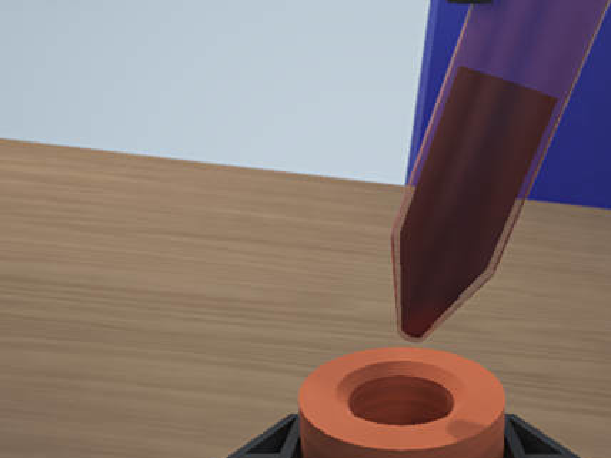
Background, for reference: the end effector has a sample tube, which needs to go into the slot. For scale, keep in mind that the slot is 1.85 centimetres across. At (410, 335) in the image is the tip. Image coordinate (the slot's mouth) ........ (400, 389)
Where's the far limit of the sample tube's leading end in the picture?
(410, 329)

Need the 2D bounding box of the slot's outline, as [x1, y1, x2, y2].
[347, 365, 454, 418]

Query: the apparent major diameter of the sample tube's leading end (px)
26

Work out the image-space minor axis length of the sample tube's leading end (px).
12

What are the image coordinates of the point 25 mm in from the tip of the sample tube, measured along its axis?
(463, 196)

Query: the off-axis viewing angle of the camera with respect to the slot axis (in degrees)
61.5

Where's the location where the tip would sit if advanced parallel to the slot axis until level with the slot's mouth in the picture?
(410, 396)

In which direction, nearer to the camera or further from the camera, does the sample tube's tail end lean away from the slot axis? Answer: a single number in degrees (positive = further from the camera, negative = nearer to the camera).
-5.0

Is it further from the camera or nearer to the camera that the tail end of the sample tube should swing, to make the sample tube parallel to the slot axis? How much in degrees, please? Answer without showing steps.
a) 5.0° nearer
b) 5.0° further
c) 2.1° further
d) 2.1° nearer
b

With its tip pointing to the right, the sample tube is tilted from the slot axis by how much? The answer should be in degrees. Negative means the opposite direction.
-19.4

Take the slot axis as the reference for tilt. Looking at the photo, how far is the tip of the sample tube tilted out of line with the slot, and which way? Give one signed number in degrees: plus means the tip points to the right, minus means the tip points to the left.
-19.4°

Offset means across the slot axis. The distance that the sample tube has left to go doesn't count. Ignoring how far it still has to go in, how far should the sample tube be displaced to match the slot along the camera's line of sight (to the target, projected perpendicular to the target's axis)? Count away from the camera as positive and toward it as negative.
+2.2 mm
